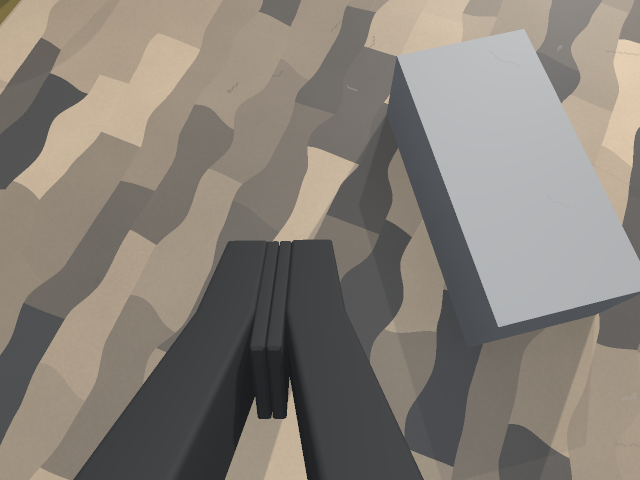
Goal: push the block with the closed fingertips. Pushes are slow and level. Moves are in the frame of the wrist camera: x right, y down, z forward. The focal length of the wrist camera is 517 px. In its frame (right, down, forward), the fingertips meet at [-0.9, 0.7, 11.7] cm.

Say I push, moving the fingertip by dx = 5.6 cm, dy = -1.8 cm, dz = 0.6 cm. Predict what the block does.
It slides, and turns counterclockwise by about 30° (seen from above).

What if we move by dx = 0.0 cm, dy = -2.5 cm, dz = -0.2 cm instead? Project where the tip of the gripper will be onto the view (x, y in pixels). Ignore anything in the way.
[281, 159]
